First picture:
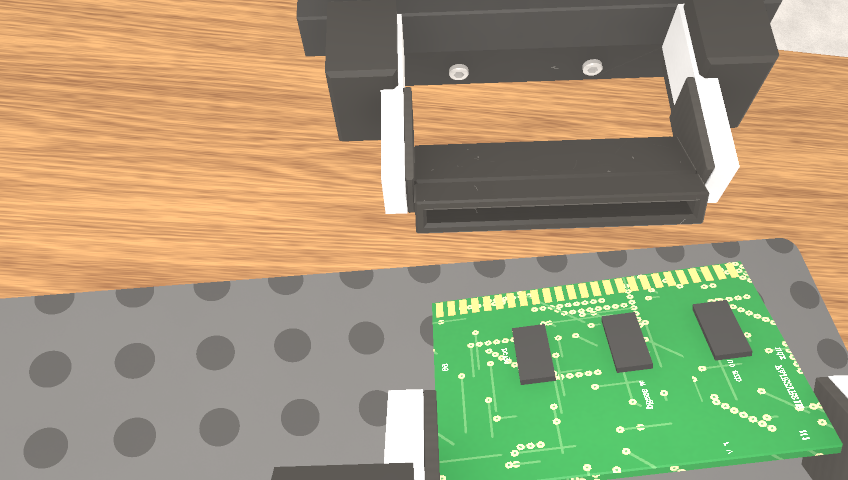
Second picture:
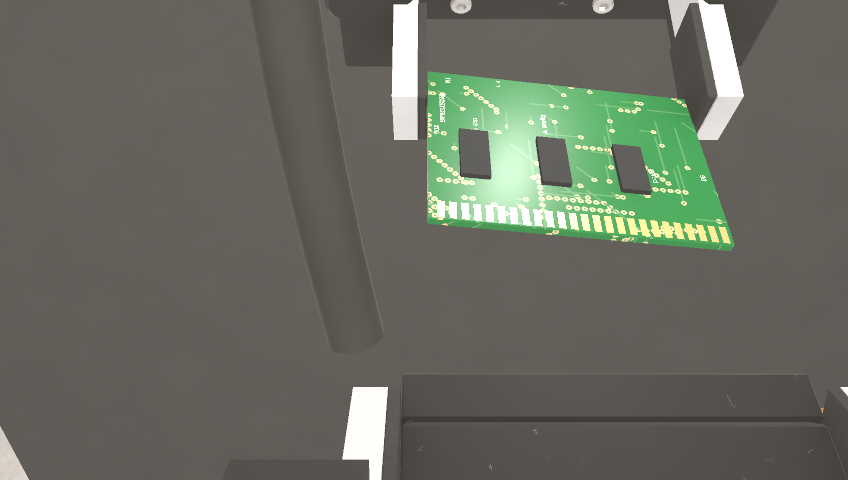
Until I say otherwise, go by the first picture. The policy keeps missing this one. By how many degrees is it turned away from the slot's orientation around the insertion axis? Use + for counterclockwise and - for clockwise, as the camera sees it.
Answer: 8°
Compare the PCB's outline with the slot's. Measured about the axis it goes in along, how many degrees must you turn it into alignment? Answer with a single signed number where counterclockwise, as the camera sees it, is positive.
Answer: -8 degrees
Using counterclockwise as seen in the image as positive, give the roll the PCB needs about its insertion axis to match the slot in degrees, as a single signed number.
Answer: -8
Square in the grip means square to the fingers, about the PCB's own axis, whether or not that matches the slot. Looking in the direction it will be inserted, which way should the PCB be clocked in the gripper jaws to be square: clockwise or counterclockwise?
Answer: Clockwise
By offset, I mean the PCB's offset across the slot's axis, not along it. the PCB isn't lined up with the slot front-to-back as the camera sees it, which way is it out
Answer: forward, toward the camera
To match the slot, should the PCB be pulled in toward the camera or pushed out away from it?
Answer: Pushed out
